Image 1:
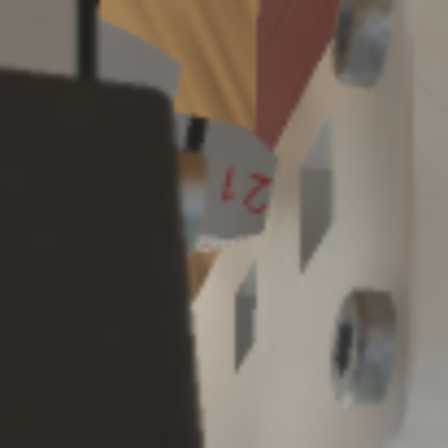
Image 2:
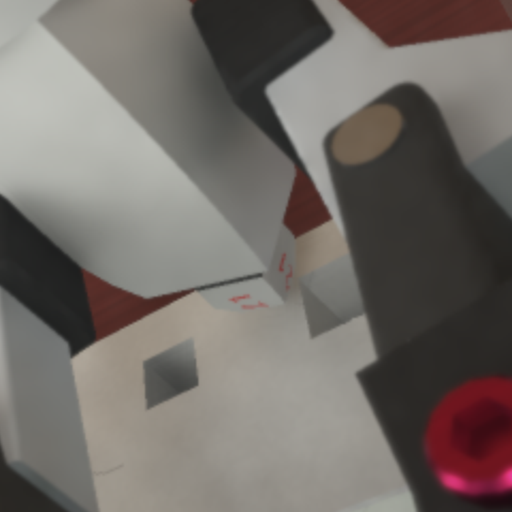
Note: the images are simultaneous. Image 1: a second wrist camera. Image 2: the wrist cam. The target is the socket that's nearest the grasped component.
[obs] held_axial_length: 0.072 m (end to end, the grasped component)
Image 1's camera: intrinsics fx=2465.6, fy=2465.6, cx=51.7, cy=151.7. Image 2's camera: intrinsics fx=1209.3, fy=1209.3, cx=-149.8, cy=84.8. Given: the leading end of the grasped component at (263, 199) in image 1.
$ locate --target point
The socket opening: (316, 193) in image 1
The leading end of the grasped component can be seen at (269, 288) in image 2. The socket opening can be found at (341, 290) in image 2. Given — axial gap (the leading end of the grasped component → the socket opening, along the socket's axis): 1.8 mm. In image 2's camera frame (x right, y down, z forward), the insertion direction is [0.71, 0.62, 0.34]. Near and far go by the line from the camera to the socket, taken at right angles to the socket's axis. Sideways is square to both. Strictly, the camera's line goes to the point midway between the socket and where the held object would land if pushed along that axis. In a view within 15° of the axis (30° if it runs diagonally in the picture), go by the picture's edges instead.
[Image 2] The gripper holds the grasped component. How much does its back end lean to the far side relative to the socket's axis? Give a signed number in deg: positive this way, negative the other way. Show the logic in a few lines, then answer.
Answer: If it were straight, the grasped component would be seen about 50° from end-on
It's seen about 55° from end-on
Its back end leans 55 - 50 = 5° to the far side, so its tip points to the near side
So: 5
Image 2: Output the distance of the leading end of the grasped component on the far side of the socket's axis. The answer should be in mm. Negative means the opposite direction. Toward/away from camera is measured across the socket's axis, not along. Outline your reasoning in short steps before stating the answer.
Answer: Image 2: tip at (269, 288), socket at (341, 290)
Image 1: tip at (263, 199), socket at (316, 193)
Let g be the gap along the axis, d the offset away from image 2's camera, and s the offset downward in image 2
s ≈ 4.4 mm
In image 2 it looks 4.2 mm out along the axis: 0.74 g + 0.67 d - 0.02 s = 4.2
In image 1 it looks 3.1 mm out along the axis: 0.98 g + 0.17 d + 0.14 s = 3.1
Solving: g = 1.8 mm, d = 4.5 mm
So: 4.5
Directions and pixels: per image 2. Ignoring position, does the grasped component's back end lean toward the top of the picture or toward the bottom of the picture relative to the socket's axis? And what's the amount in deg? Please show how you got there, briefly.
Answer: Tip at (269, 288)
30 mm back along its center line: (61, 65)
If it were straight, that would be at (55, 87)
The difference has a component of 19.6 px toward the top of the picture
At about 11.93 px/mm, that's 19.6 / 11.93 = 1.6 mm
Its back end leans asin(1.6 / 30) = 3° that way, so its tip points toward the bottom of the picture
So: Up, 3°
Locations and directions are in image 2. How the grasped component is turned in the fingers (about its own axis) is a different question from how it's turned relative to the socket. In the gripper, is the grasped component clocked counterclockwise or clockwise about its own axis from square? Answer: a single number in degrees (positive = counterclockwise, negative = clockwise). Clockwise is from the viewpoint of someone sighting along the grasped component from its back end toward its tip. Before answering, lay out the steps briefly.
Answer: Across its tip, its midline runs from (247, 293) to (290, 283)
Square in the fingers, that would run from (247, 301) to (290, 275)
So it's rolled about 28° clockwise
So: -28
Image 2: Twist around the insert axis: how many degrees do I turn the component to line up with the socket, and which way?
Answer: 19°, counterclockwise
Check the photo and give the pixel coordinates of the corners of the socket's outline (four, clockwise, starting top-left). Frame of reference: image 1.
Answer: (332, 109), (332, 223), (300, 276), (301, 166)
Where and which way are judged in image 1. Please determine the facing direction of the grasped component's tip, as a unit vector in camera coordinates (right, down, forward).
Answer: [0.97, 0.22, 0.08]
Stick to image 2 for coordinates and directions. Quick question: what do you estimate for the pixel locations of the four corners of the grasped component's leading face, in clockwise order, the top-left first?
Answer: (253, 274), (296, 264), (285, 303), (242, 312)
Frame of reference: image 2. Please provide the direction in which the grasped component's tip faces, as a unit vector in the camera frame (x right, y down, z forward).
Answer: [0.68, 0.68, 0.27]
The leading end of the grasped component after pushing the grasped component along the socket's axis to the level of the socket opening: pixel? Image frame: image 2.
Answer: (280, 299)
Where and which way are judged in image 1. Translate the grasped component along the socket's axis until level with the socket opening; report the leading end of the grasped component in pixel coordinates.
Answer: (292, 202)
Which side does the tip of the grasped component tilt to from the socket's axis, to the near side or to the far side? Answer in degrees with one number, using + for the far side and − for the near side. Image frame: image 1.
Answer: -2
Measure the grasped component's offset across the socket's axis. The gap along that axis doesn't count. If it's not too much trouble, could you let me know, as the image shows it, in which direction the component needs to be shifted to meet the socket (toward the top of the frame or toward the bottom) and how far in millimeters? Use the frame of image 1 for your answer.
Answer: Toward the top of the frame, 0.7 mm
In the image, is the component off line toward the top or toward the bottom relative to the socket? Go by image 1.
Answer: Toward the bottom
